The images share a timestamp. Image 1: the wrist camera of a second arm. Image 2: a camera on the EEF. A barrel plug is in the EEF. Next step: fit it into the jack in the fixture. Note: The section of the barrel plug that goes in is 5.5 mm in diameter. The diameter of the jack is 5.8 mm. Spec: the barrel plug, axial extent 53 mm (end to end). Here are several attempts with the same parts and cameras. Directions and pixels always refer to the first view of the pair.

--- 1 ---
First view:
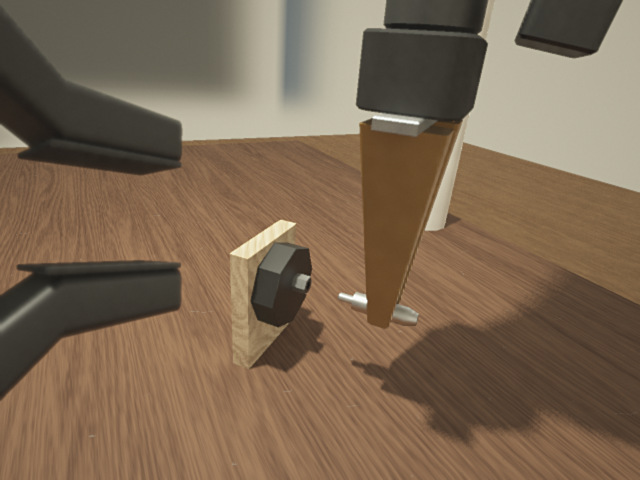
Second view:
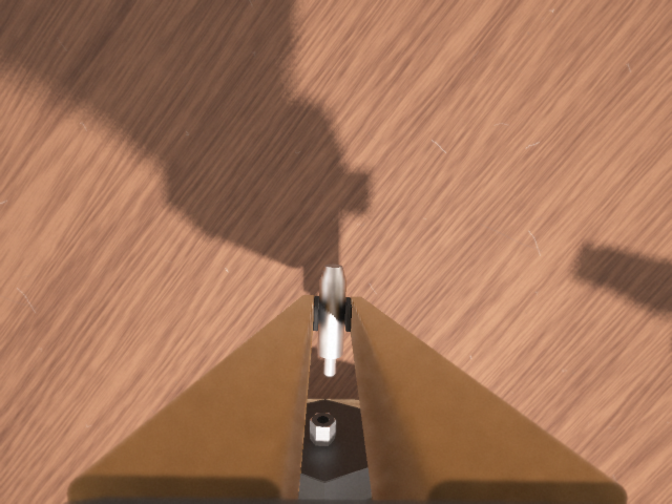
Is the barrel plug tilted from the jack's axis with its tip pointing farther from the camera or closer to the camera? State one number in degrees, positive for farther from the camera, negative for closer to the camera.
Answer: 0
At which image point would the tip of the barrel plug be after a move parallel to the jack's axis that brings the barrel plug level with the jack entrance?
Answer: [306, 286]

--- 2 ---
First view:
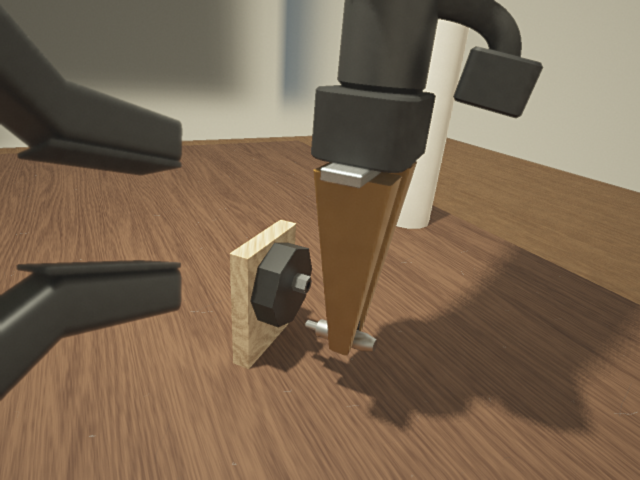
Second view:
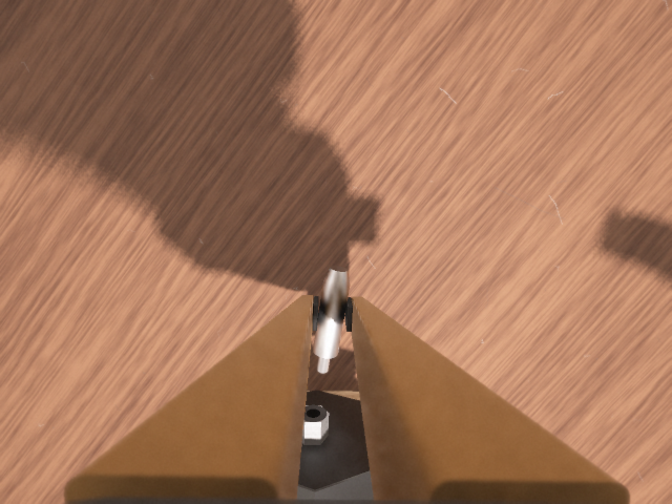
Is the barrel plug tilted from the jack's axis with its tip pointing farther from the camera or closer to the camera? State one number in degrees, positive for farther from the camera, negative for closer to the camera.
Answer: 9
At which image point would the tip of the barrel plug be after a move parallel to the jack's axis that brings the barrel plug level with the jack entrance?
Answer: [303, 322]

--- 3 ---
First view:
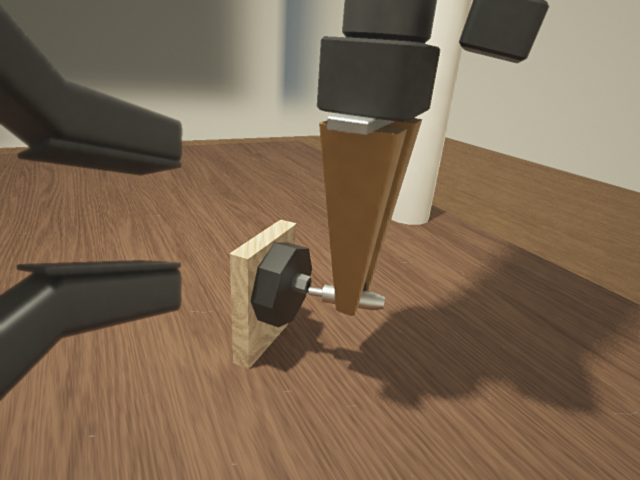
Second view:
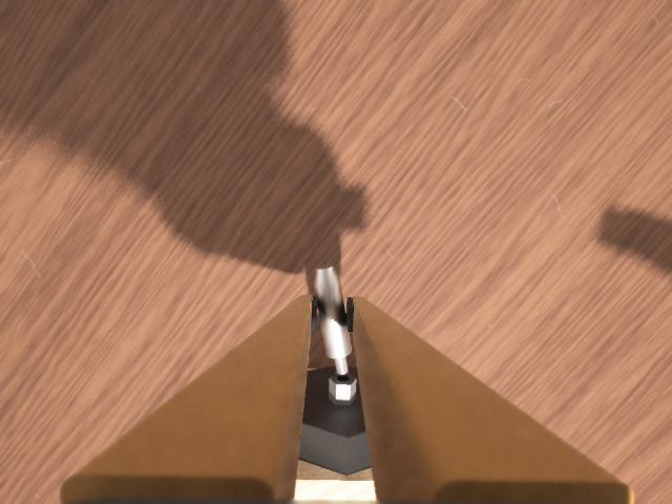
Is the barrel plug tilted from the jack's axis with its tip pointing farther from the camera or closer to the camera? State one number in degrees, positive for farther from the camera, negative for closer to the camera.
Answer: -9
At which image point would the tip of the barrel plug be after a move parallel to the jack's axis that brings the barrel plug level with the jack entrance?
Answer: [307, 290]

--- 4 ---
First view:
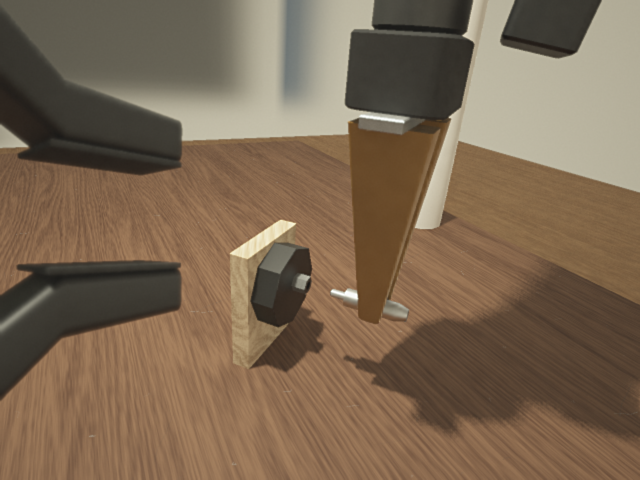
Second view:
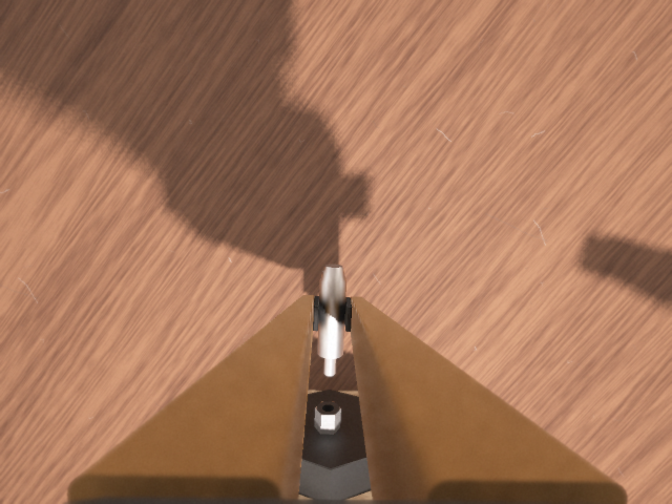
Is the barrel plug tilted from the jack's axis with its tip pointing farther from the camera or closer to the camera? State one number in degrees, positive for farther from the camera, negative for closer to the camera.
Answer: 0
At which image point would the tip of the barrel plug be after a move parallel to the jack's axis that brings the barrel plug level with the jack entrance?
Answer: [308, 285]

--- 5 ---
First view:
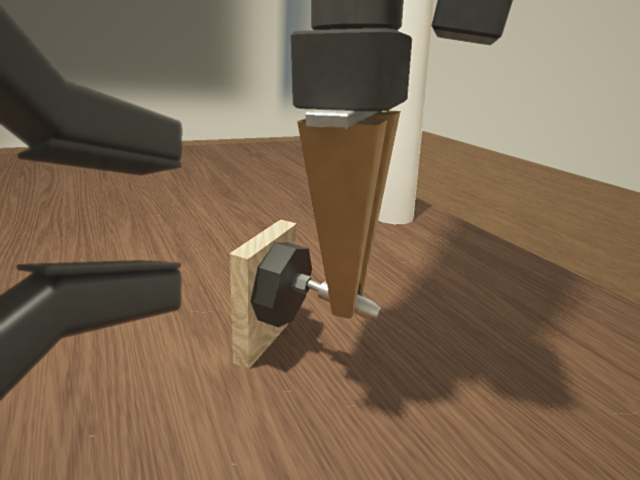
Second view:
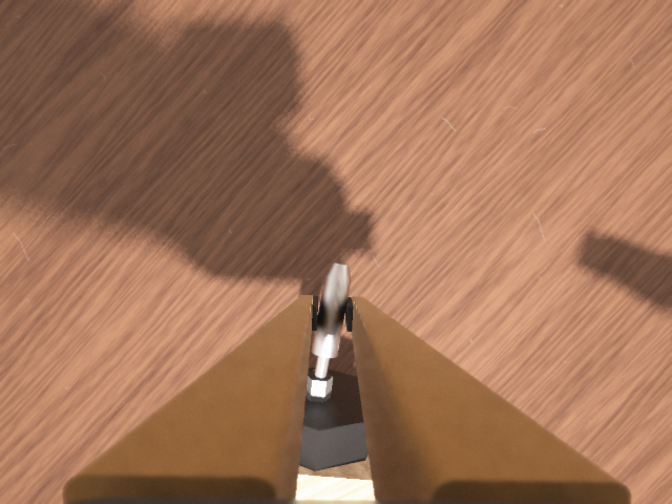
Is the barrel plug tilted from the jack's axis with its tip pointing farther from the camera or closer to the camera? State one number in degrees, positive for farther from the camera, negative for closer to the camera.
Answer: 1
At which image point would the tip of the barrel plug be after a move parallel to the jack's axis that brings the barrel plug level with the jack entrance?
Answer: [308, 283]
